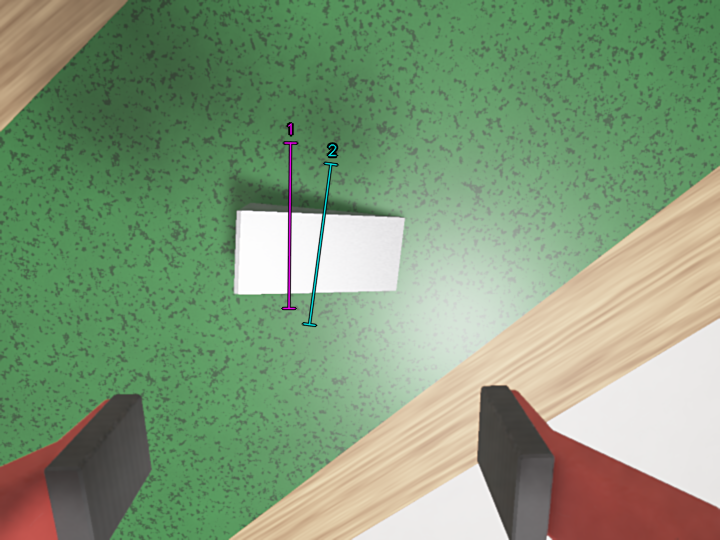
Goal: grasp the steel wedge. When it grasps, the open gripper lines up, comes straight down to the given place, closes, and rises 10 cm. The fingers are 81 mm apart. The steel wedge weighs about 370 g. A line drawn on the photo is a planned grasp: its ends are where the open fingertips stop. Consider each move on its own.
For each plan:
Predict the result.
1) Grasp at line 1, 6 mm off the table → It's held firmly, and lifts cleanly.
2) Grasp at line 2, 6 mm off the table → It's held firmly, and lifts cleanly.
